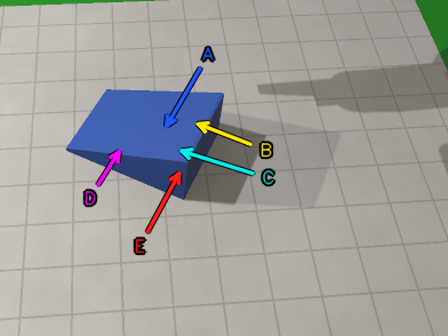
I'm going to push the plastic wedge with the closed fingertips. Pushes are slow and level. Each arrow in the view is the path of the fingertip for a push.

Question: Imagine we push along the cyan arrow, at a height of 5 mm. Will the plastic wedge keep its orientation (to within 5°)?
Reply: Yes
